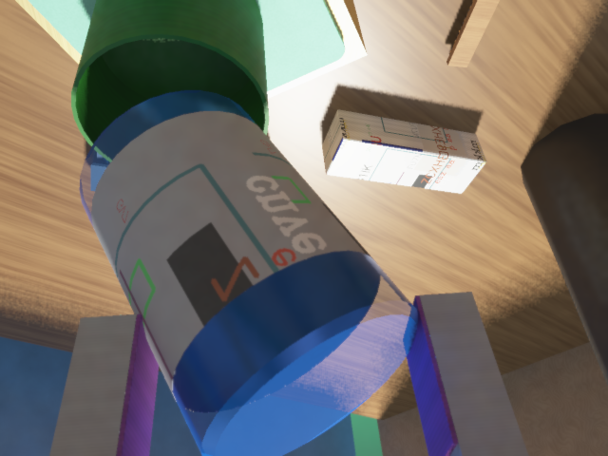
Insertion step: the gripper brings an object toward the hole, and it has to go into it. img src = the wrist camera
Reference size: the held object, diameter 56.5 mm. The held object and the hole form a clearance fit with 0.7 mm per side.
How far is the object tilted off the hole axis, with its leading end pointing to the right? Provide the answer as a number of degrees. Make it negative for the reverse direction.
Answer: -25.5
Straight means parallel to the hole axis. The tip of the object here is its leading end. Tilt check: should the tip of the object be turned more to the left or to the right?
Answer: right
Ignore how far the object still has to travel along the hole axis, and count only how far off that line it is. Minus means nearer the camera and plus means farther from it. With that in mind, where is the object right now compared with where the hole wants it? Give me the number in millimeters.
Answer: +5.2 mm
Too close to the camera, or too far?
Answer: Too far.
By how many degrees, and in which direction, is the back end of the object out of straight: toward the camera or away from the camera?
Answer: 9.7°, toward the camera
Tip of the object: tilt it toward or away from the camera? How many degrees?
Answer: Toward, 9.7°
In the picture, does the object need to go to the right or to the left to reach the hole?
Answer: It needs to go to the left.
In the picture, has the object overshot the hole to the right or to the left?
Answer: It has overshot to the right.
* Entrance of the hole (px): [173, 119]
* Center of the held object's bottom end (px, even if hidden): [173, 169]
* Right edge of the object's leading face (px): [248, 156]
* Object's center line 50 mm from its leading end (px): [250, 286]
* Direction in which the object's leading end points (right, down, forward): [-0.53, -0.66, 0.54]
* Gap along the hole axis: 16.5 mm
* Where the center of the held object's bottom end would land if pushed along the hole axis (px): [176, 132]
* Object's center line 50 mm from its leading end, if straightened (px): [161, 315]
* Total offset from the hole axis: 5.3 mm
